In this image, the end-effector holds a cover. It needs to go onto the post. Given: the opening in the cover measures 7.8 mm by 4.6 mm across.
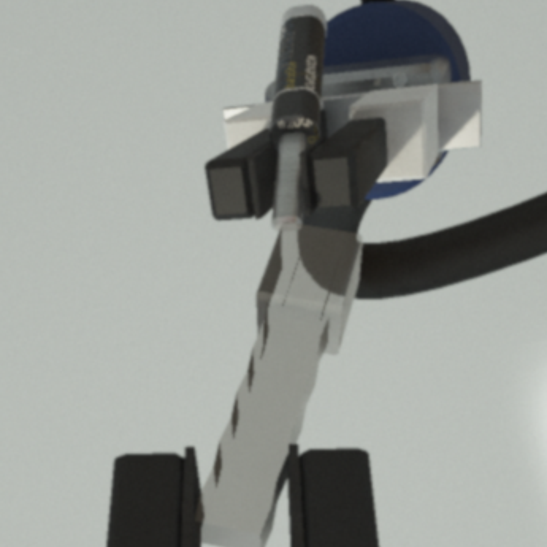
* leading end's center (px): (321, 253)
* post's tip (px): (286, 226)
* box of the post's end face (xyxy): [275, 222, 297, 230]
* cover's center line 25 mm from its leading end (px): (291, 344)
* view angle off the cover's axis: 41°
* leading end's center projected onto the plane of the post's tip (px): (326, 160)
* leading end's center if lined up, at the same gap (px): (278, 317)
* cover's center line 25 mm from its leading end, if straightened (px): (316, 345)
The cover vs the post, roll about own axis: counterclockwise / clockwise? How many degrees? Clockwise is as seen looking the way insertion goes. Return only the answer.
9° clockwise
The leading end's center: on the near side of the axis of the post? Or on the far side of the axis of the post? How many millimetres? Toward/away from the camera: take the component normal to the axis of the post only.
17.4 mm to the near side
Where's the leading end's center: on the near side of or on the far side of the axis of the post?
near side
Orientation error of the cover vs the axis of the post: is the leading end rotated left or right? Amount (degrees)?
10° right
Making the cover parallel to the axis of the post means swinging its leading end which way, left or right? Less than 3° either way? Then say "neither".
left
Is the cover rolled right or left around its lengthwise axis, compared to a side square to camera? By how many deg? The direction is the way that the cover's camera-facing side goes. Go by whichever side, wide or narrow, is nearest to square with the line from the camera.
13° left
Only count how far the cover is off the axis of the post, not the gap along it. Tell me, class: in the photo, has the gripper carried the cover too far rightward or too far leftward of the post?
It has carried it too far rightward.
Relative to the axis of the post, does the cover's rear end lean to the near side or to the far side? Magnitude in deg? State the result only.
2° to the far side
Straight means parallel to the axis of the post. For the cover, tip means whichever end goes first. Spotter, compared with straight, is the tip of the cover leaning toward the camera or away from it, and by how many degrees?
Toward the camera, 2°
